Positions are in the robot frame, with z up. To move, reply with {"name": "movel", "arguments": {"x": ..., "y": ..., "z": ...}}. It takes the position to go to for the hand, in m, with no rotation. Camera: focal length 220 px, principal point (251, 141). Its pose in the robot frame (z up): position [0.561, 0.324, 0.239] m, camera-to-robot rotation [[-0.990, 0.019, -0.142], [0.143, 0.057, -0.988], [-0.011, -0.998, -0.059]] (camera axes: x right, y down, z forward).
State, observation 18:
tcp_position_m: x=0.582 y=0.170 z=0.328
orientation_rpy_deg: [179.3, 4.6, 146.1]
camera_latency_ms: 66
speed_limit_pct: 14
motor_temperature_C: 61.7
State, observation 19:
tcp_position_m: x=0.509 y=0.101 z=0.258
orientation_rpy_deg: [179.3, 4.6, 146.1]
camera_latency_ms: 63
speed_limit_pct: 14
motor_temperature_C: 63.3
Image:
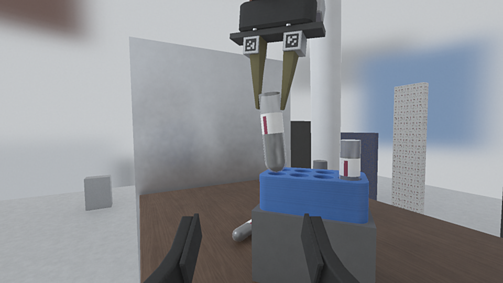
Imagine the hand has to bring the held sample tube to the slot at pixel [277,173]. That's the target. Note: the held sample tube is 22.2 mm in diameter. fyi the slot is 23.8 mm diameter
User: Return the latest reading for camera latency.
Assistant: 63 ms
